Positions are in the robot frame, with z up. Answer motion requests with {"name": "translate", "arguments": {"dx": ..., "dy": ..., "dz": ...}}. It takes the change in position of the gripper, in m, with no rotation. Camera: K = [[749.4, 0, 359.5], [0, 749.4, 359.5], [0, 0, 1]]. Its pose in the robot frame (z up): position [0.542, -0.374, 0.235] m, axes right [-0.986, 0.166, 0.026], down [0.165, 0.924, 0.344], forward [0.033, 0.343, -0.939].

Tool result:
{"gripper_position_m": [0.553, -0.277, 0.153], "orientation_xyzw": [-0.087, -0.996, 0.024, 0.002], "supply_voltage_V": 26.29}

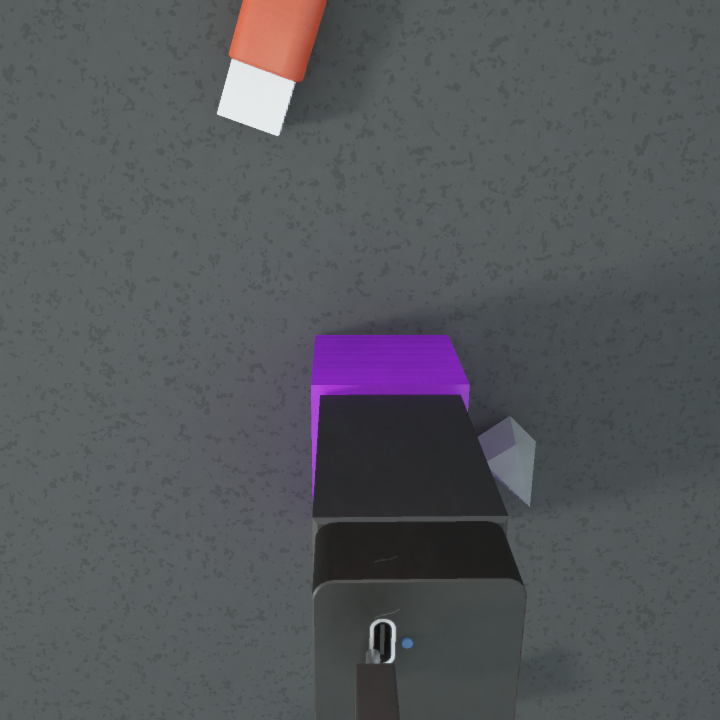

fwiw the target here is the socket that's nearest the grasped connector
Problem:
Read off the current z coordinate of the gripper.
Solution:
0.153 m

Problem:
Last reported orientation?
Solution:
[-0.087, -0.996, 0.024, 0.002]
